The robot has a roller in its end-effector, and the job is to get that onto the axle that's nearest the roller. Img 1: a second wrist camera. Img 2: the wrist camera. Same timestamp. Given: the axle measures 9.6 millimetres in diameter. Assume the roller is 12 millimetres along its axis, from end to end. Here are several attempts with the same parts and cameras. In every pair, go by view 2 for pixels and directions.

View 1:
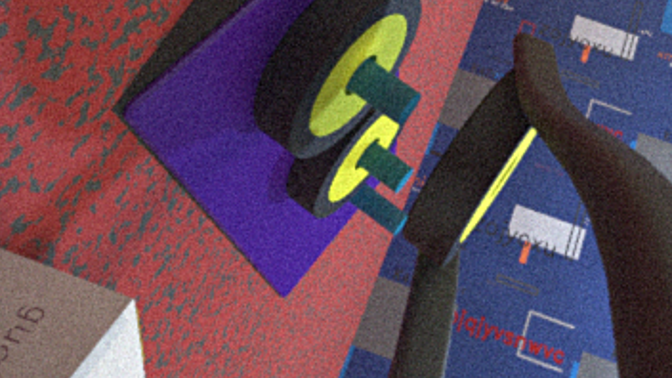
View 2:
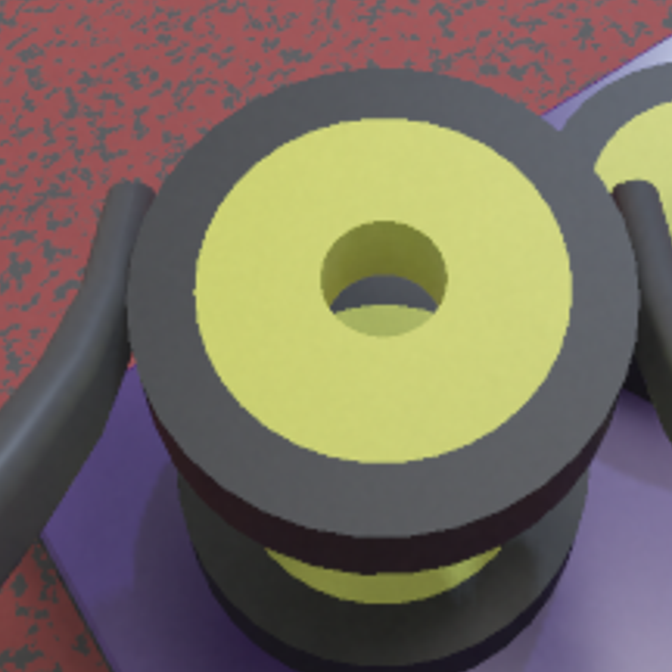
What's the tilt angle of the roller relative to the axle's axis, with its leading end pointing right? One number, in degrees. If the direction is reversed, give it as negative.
0

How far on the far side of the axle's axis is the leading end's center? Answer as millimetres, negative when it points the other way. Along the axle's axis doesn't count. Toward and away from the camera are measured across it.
0

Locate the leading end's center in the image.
(383, 329)

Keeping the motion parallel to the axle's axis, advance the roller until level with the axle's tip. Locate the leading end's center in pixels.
(383, 394)

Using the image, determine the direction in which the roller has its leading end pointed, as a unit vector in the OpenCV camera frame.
[-0.02, 0.62, 0.78]

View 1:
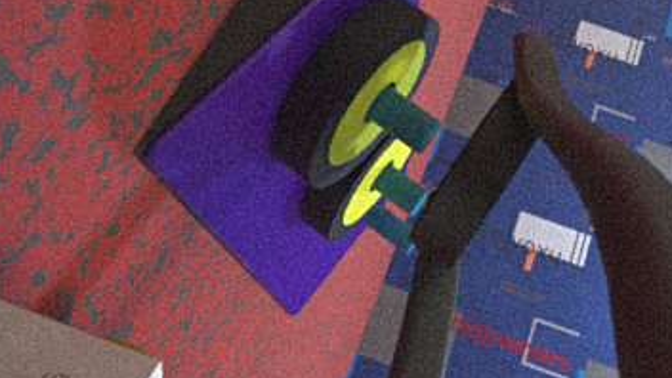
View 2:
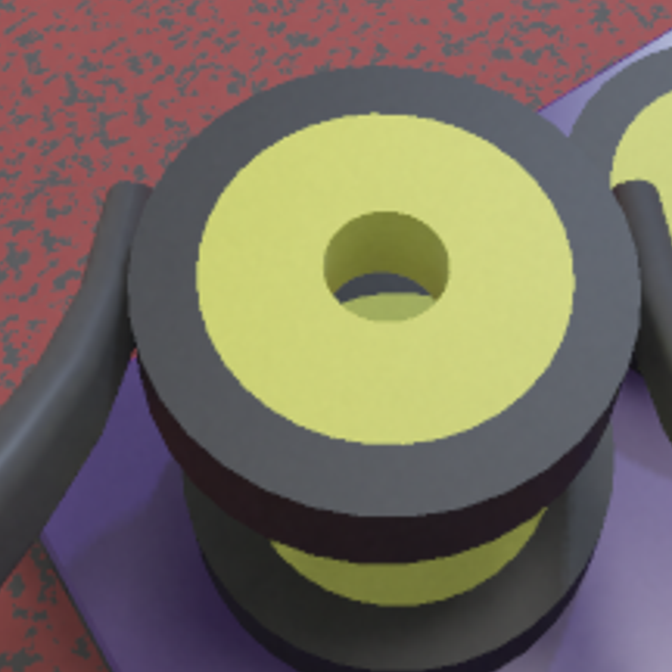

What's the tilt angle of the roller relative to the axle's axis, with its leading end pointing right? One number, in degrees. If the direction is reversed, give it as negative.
-2

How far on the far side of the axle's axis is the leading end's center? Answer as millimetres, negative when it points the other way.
3

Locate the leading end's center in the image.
(382, 325)

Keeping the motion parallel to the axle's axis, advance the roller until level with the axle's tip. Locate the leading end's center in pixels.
(382, 362)

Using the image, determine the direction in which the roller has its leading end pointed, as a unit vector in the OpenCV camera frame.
[-0.06, 0.67, 0.74]

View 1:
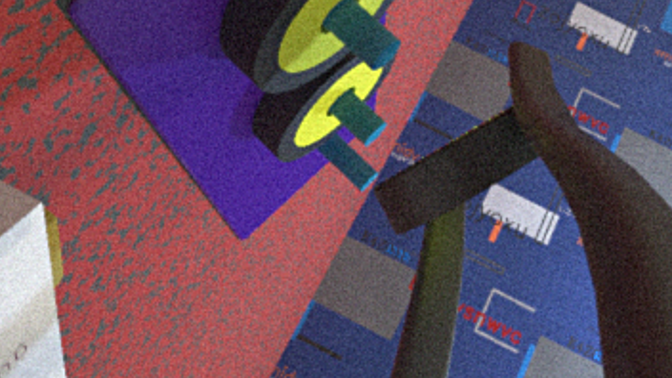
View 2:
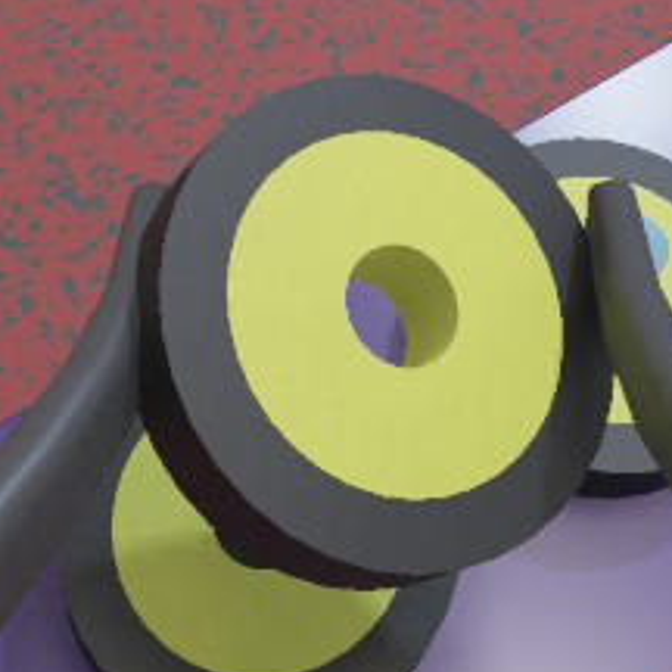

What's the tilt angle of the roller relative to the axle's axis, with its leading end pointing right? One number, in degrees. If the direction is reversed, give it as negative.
-19

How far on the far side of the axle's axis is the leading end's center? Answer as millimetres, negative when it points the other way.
8

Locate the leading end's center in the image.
(353, 336)

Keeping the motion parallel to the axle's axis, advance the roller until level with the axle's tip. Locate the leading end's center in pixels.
(331, 419)

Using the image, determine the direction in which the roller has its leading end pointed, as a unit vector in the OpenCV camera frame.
[-0.45, 0.46, 0.77]

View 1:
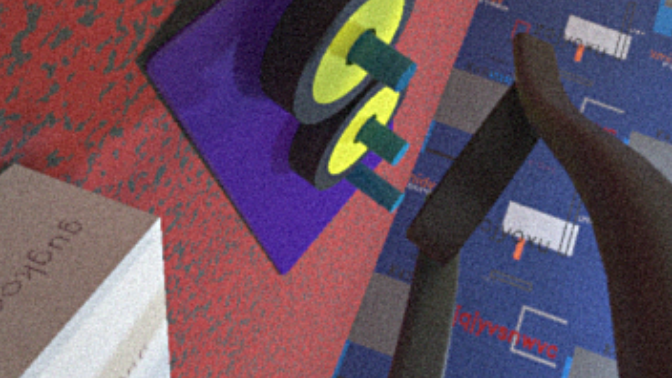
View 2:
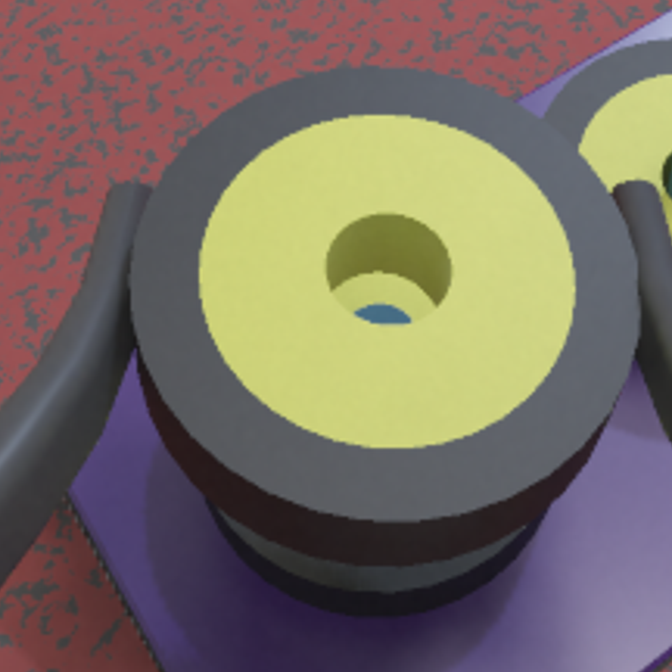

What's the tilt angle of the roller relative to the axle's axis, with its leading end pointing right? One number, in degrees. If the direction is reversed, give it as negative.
-4

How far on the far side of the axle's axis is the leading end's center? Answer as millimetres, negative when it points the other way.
-10

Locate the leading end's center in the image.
(380, 325)

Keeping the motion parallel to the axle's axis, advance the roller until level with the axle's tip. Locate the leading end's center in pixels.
(380, 419)

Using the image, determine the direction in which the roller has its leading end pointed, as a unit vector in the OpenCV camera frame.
[-0.09, 0.66, 0.74]
